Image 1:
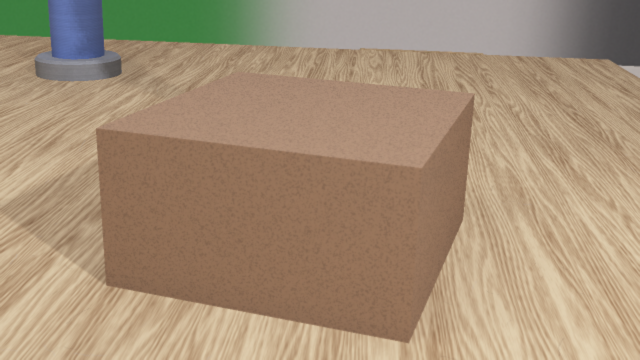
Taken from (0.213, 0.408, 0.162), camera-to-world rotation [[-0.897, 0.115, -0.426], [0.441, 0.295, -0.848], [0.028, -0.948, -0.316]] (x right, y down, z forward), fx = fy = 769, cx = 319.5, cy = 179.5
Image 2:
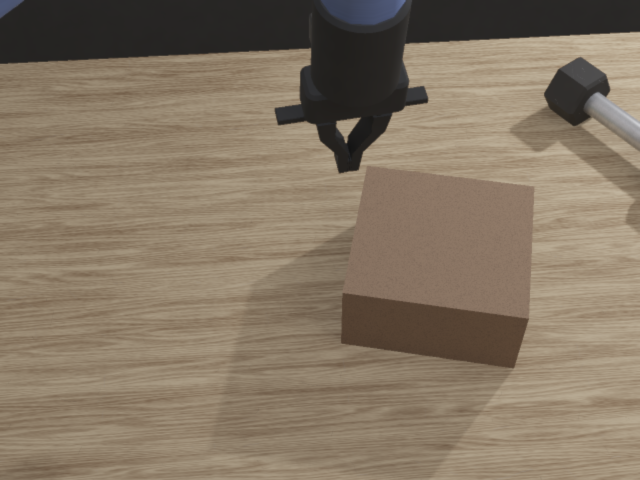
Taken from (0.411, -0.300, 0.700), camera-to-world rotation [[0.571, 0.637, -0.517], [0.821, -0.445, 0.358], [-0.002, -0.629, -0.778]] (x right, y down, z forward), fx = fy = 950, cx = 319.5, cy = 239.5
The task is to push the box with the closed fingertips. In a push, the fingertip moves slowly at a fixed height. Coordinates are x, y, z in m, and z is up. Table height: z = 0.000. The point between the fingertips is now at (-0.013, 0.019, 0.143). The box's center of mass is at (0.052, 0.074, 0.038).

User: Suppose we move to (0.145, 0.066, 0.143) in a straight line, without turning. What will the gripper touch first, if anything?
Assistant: Nothing
